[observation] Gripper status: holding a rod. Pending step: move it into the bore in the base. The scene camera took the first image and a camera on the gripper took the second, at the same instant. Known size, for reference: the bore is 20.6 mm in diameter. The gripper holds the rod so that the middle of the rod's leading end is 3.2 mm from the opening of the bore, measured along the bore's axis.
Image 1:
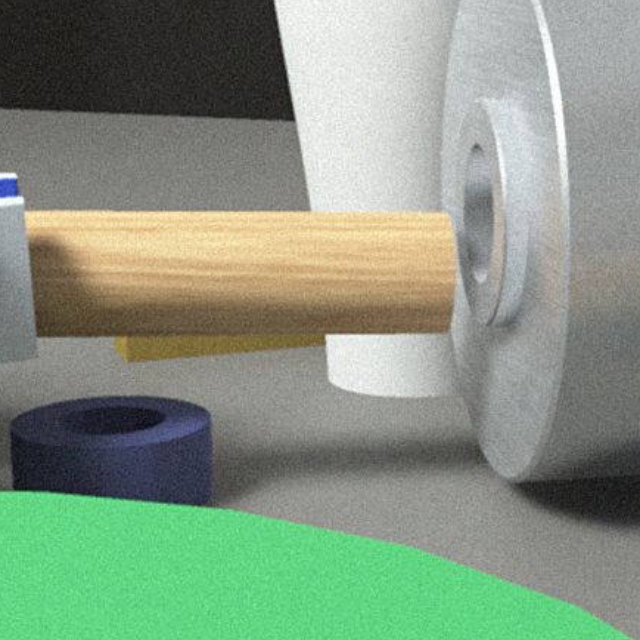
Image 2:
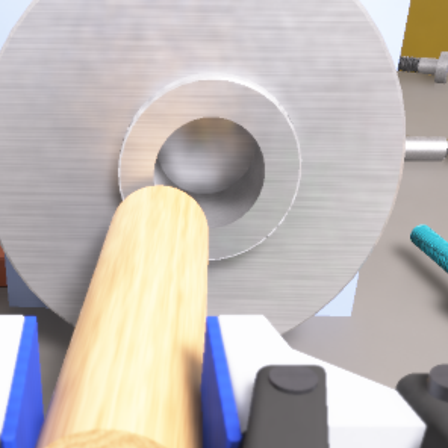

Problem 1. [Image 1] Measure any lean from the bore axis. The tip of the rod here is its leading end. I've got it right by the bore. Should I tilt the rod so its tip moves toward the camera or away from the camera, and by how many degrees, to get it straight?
Tip away from the camera, 2°
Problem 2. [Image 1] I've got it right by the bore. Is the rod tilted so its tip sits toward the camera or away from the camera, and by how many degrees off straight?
Tip toward the camera, 2°
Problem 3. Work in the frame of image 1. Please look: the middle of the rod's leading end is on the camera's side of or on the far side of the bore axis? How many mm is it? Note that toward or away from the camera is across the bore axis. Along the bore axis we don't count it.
11 mm to the far side
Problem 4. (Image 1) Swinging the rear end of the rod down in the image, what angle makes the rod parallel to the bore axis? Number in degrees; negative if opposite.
+2
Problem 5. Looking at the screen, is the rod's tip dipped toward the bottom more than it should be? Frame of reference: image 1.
Yes
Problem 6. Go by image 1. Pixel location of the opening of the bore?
(478, 213)
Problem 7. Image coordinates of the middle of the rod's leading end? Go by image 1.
(445, 273)
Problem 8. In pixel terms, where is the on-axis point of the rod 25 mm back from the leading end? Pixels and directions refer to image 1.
(283, 273)
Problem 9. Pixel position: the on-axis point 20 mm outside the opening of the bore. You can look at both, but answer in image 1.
(345, 217)
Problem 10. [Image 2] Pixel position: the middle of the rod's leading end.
(159, 235)
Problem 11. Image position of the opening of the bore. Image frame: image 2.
(208, 175)
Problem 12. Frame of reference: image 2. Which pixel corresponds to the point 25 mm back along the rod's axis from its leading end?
(149, 287)
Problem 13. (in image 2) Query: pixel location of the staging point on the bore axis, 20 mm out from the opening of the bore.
(212, 212)
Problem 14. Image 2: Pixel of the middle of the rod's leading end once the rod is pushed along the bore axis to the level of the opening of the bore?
(159, 228)
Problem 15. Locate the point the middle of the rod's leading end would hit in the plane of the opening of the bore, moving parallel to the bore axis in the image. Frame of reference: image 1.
(465, 272)
